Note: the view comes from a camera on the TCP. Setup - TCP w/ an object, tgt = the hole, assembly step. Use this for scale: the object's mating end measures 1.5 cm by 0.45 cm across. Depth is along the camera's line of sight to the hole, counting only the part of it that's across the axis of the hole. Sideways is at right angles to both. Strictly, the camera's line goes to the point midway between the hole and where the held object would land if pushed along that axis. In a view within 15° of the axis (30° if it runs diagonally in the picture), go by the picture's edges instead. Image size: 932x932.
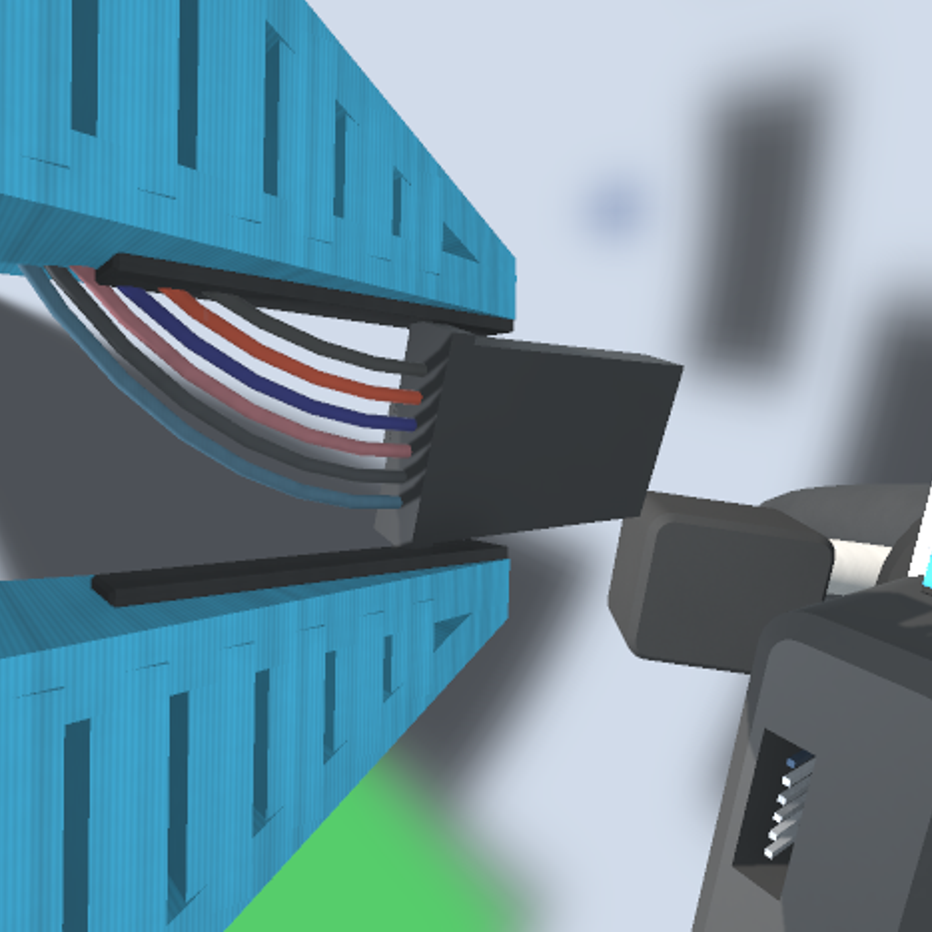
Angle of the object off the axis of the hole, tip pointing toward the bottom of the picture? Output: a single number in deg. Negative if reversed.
-1

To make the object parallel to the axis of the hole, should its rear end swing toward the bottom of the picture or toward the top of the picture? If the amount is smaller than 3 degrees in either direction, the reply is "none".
none

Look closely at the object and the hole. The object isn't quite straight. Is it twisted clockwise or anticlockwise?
clockwise

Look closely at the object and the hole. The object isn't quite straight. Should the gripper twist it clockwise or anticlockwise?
anticlockwise

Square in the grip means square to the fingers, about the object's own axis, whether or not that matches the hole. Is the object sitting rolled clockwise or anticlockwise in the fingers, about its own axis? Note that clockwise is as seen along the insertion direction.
Clockwise

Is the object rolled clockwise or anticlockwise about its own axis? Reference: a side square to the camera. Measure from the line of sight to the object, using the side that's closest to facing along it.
Clockwise

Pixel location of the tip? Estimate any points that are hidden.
x=644, y=435

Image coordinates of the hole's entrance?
x=772, y=813

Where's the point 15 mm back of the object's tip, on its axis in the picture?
x=534, y=437

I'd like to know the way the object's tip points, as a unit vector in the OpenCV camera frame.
[0.78, -0.02, 0.62]

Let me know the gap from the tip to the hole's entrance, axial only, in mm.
10.1

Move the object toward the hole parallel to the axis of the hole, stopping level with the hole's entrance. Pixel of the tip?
x=702, y=437

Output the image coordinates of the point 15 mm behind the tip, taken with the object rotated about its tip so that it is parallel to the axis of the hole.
x=534, y=432
